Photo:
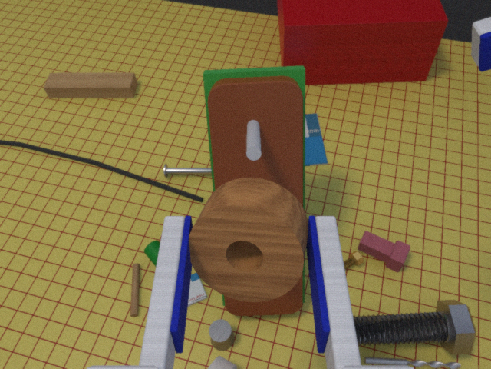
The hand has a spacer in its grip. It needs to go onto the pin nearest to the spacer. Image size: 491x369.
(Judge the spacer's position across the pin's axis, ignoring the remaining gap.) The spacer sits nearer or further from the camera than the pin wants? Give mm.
Nearer, 2 mm.

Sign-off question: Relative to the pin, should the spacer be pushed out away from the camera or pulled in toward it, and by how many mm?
Out away from the camera, 2 mm

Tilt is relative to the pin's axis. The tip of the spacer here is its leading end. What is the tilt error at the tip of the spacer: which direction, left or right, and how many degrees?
Right, 11°

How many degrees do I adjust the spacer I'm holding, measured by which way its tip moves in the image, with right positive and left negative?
-11°

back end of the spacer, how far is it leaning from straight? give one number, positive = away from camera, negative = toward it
+4°

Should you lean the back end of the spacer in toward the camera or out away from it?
toward
